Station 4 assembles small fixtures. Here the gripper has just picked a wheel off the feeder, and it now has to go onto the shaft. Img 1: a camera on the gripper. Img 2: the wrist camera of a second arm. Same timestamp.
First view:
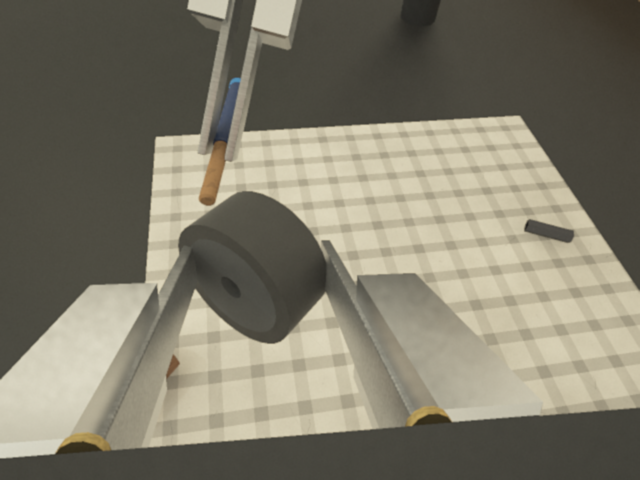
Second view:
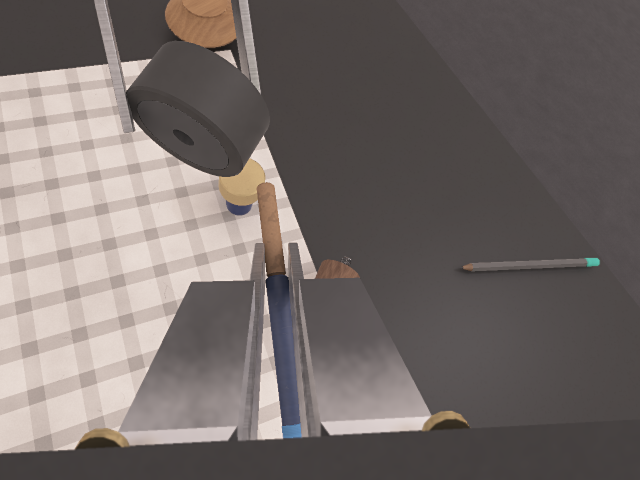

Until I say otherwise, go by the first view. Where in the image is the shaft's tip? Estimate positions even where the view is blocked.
[206, 201]
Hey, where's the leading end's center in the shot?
[273, 249]
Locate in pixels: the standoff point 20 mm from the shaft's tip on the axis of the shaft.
[194, 244]
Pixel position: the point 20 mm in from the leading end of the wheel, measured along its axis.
[232, 285]
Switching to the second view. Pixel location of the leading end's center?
[183, 137]
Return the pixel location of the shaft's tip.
[265, 185]
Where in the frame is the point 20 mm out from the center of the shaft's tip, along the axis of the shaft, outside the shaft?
[259, 134]
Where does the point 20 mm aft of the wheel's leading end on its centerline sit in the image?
[213, 95]
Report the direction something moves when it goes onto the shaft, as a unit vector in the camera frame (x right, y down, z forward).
[0.15, 0.94, -0.32]
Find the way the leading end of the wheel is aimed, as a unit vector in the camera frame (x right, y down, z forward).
[-0.43, 0.84, -0.34]
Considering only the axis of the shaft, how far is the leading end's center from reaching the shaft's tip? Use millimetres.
19 mm
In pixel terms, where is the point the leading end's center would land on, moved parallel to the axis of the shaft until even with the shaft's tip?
[186, 189]
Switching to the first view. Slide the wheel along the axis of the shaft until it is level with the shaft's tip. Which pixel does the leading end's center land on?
[278, 207]
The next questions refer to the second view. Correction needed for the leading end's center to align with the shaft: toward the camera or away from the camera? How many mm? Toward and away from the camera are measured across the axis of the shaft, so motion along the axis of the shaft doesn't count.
away, 1 mm
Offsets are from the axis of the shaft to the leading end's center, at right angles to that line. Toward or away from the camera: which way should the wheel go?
Away from the camera
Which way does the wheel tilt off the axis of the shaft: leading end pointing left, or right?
left
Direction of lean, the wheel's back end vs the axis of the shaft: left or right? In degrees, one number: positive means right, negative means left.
34
